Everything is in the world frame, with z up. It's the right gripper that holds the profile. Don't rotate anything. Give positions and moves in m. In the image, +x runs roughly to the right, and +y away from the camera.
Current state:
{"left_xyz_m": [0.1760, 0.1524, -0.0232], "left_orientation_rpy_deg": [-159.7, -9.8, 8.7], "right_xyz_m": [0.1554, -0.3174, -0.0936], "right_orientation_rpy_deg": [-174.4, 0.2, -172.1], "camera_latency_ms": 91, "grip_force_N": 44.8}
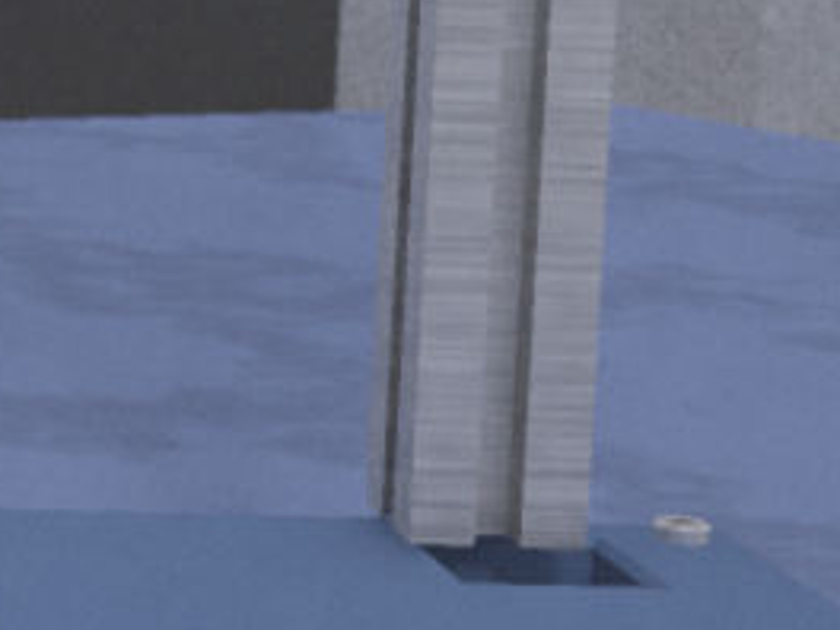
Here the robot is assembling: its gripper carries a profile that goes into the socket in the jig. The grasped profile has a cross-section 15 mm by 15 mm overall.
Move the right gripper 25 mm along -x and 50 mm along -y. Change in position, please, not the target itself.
[-0.0250, -0.0500, 0.0000]
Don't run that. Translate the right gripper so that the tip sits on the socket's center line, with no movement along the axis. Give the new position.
[0.1597, -0.3233, -0.0936]
